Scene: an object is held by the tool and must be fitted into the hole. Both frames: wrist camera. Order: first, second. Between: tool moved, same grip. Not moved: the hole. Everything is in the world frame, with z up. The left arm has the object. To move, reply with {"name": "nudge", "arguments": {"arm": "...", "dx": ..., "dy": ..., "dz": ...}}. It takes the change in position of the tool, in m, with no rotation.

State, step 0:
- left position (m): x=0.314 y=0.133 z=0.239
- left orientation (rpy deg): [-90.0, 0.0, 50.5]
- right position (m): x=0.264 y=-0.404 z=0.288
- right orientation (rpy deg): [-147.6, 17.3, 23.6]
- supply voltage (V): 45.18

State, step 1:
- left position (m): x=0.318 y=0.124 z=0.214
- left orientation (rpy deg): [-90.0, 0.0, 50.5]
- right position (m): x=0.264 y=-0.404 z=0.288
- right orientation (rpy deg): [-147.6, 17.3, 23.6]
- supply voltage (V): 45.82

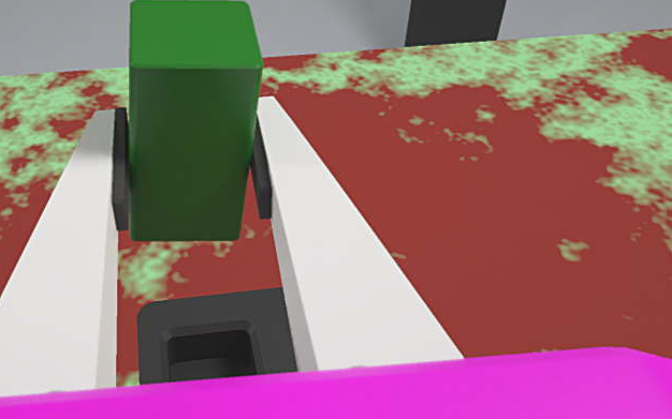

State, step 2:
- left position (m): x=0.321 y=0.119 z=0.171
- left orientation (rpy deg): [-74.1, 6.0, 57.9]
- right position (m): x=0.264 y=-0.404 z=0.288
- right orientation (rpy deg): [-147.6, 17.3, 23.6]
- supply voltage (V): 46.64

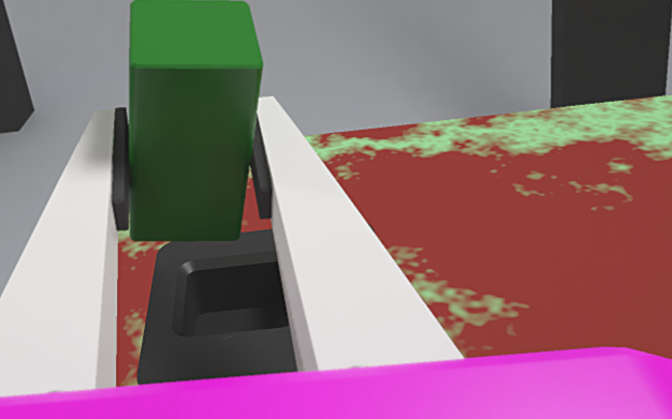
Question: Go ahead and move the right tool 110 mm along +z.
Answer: {"name": "nudge", "arguments": {"arm": "right", "dx": 0.000, "dy": 0.000, "dz": 0.110}}

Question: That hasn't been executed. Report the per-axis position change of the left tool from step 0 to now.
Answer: x=0.007 y=-0.014 z=-0.068

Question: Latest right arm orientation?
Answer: [-147.6, 17.3, 23.6]
